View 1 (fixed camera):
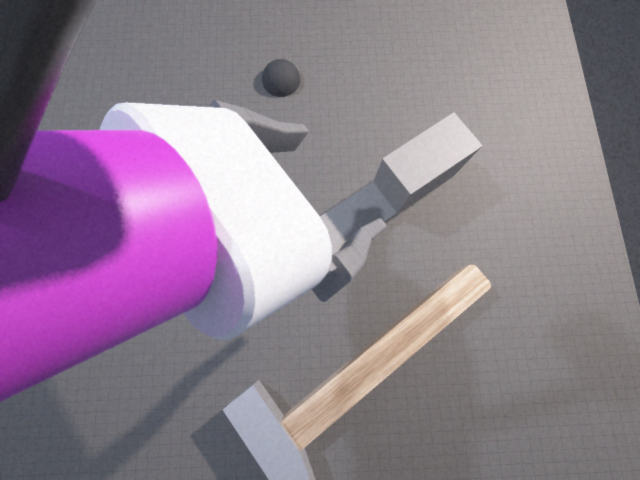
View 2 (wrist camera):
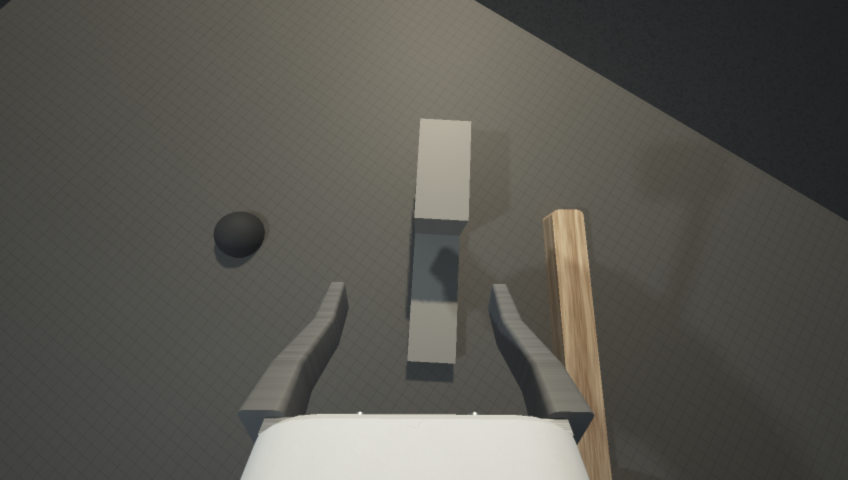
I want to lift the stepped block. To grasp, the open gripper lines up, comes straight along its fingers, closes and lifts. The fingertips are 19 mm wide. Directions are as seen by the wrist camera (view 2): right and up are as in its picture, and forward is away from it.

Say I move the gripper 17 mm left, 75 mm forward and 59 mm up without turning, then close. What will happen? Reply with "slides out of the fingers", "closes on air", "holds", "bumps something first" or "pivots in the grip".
bumps something first

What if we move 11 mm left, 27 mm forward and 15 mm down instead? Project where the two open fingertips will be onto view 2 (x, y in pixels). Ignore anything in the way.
[339, 313] and [462, 314]

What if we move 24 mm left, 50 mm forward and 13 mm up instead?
[328, 262] and [438, 264]

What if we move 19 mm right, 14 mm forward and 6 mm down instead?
[387, 301] and [518, 302]

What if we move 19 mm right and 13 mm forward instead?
[387, 292] and [519, 293]

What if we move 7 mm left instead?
[334, 296] and [477, 297]

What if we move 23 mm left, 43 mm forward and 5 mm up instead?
[327, 276] and [441, 277]

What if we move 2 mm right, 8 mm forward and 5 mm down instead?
[353, 302] and [489, 303]

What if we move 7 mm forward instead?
[350, 293] and [487, 295]
